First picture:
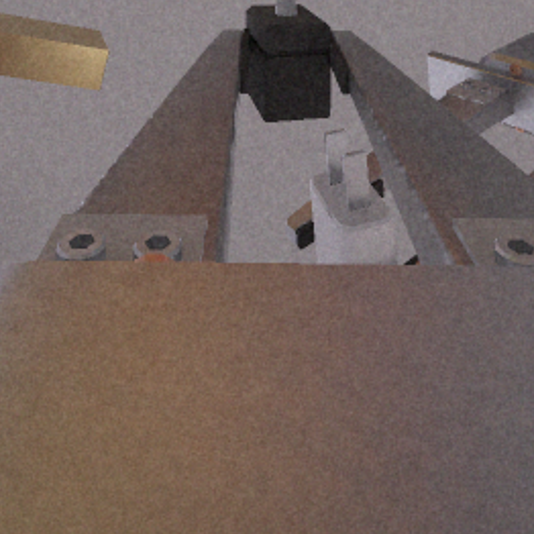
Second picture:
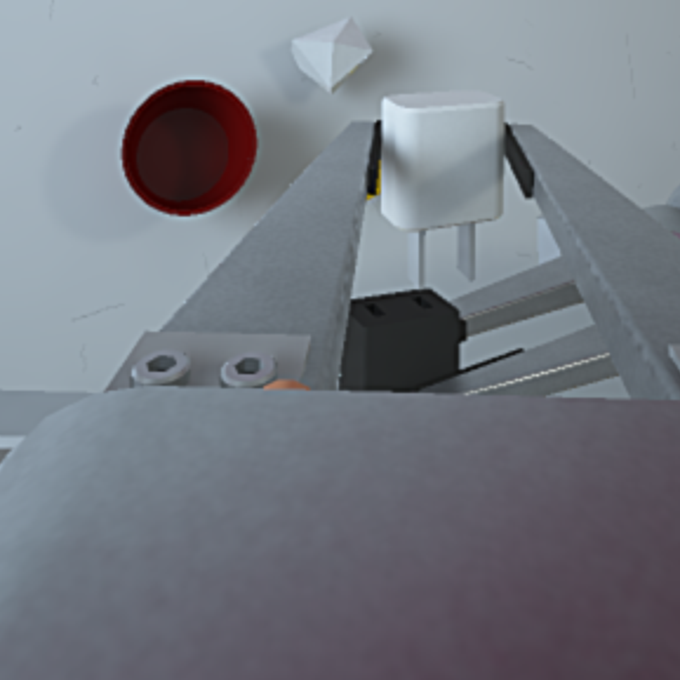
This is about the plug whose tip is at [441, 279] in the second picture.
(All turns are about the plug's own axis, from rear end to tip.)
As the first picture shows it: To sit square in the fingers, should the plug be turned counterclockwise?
yes
